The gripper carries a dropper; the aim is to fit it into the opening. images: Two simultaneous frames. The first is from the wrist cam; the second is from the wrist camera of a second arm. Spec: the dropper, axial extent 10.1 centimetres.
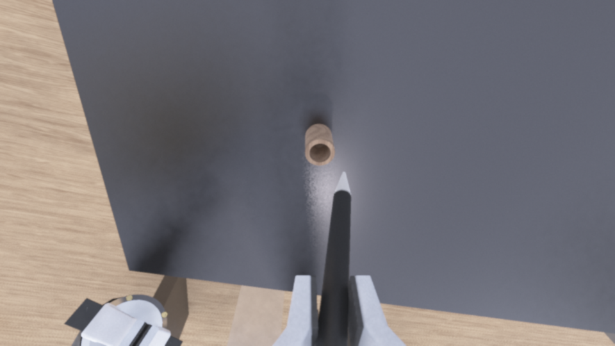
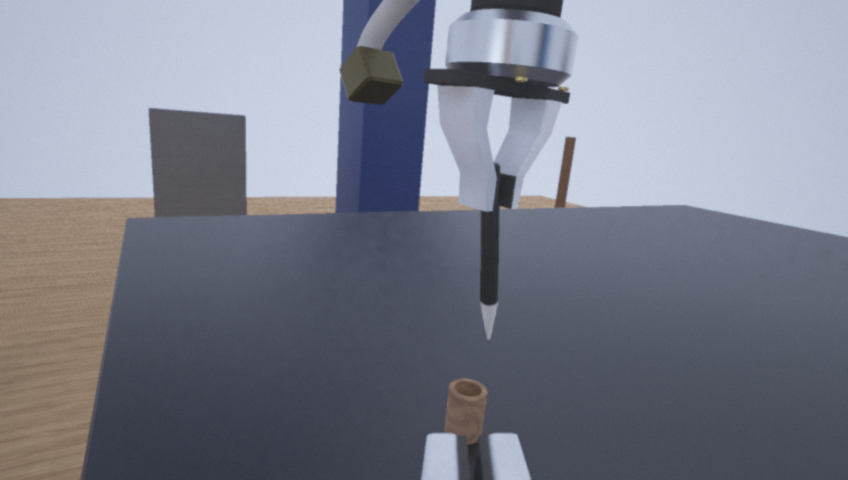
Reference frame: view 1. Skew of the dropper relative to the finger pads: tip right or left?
right
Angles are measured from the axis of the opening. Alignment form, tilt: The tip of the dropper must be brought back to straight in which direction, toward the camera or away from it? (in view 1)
The tip must be brought back 2° toward the camera.
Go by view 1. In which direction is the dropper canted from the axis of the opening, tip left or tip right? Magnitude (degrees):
9° right
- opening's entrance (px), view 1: x=320, y=153
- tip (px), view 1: x=344, y=173
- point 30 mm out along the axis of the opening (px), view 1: x=322, y=176
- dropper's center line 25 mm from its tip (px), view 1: x=342, y=197
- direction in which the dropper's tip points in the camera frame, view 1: [0.16, -0.54, 0.82]
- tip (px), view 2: x=488, y=338
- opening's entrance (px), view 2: x=468, y=388
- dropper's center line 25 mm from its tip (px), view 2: x=489, y=299
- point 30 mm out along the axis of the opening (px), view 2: x=474, y=340
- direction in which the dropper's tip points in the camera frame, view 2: [0.04, 0.94, 0.35]
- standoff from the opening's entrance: 26.9 mm
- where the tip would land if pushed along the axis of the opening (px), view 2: x=483, y=380
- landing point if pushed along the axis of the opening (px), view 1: x=339, y=152
